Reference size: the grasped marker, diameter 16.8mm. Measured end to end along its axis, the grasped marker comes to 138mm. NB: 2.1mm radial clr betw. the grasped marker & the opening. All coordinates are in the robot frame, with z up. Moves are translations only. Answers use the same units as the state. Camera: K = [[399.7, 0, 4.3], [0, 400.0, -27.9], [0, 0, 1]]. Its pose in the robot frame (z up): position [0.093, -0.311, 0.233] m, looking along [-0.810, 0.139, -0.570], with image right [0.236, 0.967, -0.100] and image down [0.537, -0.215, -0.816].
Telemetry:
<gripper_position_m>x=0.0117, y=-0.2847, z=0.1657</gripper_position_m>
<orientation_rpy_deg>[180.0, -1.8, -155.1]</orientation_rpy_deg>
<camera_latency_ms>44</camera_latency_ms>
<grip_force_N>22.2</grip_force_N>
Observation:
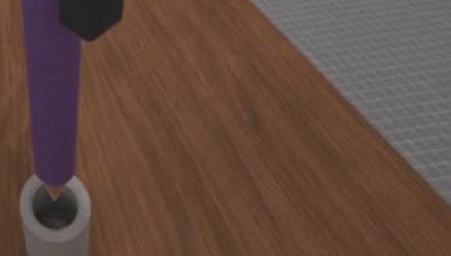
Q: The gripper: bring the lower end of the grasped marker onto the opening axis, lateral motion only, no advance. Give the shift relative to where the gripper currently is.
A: x=-0.0014, y=0.0002, z=0.0000
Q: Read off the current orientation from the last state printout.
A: [180.0, -1.8, -155.1]
